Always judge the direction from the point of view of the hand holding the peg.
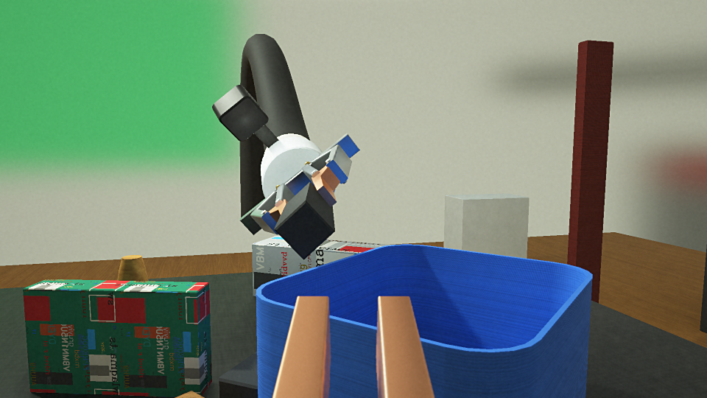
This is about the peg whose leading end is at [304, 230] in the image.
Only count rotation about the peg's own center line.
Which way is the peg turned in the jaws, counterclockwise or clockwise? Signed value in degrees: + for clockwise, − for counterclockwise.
4
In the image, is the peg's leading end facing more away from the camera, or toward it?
Toward
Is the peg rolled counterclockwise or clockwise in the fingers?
Clockwise
